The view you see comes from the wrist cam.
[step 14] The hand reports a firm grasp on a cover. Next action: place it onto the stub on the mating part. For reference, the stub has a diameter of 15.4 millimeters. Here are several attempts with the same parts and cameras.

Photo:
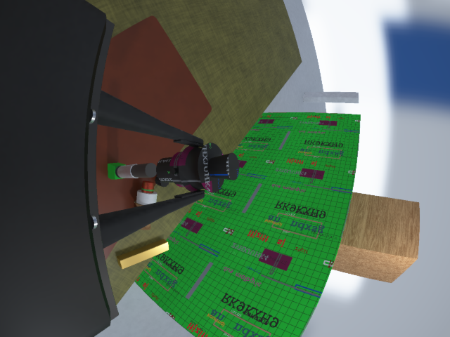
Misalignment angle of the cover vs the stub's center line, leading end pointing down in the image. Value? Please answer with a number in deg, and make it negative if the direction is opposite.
0.0

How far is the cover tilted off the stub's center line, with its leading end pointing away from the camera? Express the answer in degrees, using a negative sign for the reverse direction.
-9.4
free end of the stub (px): (151, 170)
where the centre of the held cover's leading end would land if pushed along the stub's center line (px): (150, 170)

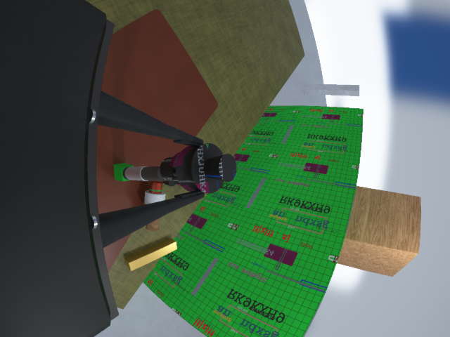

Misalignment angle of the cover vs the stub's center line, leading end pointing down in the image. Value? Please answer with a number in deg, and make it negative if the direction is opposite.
0.0

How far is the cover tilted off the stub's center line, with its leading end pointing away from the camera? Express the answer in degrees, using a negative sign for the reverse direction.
0.0
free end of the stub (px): (163, 173)
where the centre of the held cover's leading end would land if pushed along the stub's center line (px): (163, 169)

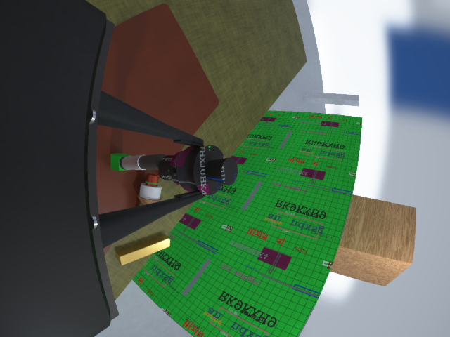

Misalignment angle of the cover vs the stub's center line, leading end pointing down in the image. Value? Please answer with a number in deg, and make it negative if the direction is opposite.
-2.3

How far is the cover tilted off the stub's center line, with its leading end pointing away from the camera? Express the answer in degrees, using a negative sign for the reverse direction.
-1.8
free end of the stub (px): (162, 161)
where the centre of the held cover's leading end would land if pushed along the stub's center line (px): (163, 167)

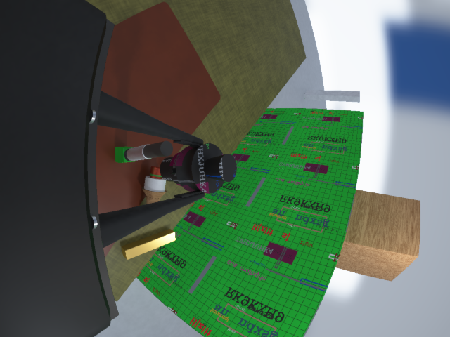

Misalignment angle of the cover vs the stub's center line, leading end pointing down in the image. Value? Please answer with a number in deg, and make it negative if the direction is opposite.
0.0

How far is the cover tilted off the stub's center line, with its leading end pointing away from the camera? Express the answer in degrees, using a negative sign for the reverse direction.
0.0
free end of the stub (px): (166, 148)
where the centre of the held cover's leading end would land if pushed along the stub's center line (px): (165, 169)

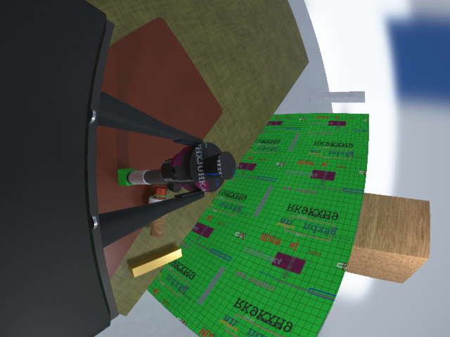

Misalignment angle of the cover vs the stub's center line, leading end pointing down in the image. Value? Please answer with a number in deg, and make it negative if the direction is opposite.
0.0

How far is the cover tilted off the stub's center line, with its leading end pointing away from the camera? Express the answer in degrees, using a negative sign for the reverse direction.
0.0
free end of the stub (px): (166, 176)
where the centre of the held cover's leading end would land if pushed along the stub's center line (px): (166, 171)

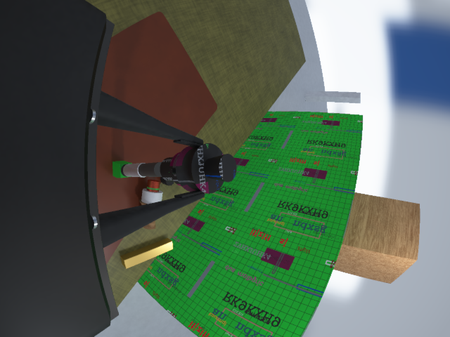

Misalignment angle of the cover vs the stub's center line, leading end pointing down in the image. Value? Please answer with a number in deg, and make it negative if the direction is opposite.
0.0

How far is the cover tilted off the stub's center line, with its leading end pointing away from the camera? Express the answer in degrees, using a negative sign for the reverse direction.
0.0
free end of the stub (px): (160, 169)
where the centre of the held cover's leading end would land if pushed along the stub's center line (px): (160, 169)

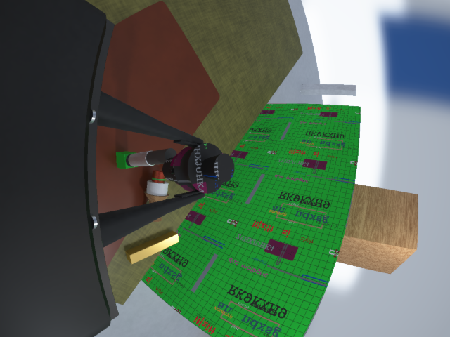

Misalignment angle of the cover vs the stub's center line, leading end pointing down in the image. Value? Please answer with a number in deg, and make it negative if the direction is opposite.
+0.6

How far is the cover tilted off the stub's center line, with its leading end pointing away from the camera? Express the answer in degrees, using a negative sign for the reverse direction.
+6.7
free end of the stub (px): (171, 155)
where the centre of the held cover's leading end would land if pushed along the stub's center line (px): (171, 169)

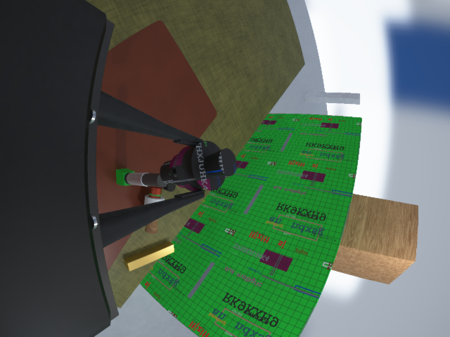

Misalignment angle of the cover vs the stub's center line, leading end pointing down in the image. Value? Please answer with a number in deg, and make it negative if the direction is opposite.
+6.3

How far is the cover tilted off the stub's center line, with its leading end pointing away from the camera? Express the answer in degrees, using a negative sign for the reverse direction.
-0.1
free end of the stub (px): (162, 180)
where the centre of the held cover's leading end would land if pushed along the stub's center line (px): (155, 173)
